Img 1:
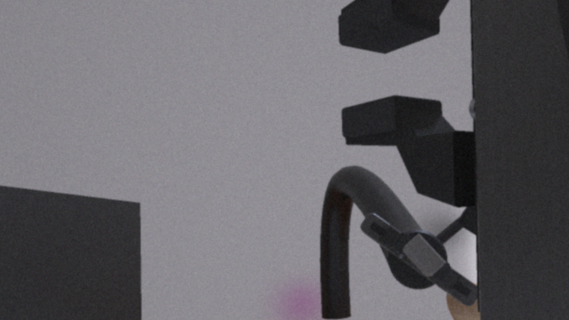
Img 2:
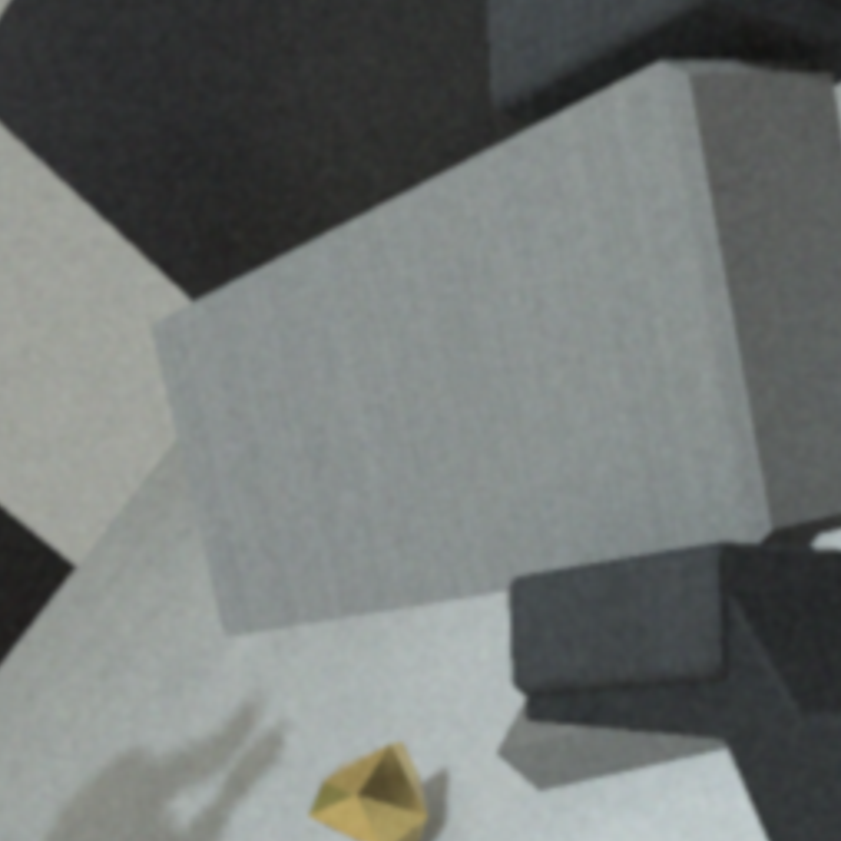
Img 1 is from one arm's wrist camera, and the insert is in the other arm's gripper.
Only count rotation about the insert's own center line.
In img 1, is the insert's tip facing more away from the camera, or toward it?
toward

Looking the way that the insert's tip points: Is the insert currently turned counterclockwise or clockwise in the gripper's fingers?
counterclockwise

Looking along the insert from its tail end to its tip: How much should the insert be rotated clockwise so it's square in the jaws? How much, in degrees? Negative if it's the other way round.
+12

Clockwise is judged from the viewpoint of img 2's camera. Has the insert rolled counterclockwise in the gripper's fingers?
yes

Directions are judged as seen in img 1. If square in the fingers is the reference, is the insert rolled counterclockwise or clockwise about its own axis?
clockwise
